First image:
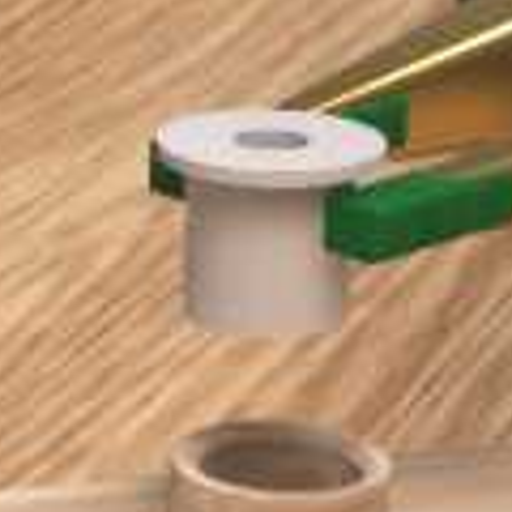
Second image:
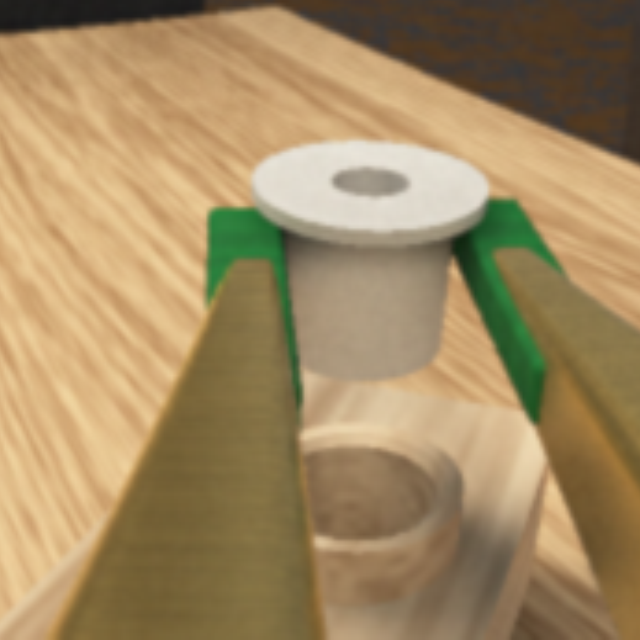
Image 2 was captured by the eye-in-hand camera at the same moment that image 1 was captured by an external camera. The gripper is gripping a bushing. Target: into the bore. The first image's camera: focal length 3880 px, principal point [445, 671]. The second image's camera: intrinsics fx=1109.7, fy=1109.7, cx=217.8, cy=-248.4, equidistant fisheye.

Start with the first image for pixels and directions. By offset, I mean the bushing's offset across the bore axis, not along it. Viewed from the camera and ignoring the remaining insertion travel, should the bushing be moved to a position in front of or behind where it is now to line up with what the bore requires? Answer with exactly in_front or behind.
behind

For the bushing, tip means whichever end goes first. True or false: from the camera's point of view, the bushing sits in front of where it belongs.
True

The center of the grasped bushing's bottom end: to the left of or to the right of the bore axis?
left

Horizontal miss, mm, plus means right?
-2.9 mm

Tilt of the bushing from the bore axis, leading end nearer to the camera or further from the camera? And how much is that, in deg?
1° nearer

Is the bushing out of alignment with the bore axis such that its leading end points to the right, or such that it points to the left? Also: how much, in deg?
2° right
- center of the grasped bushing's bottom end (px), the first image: [267, 311]
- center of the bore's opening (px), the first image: [280, 459]
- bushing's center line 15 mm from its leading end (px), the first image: [270, 199]
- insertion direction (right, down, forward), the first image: [-0.07, 0.91, 0.40]
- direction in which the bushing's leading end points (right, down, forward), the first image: [-0.04, 0.92, 0.39]
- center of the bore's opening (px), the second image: [354, 483]
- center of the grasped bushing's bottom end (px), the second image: [358, 338]
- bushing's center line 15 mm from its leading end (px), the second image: [366, 237]
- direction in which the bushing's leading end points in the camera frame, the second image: [-0.03, 1.00, 0.01]
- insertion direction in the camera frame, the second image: [0.00, 1.00, 0.02]
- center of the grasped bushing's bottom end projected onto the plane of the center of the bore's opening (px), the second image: [350, 464]
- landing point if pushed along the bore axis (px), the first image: [258, 466]

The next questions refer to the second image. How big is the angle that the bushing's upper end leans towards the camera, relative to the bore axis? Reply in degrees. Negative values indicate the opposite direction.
-1

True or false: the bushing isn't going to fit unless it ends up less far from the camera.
True

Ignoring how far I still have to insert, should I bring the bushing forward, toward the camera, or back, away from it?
I should bring it forward.
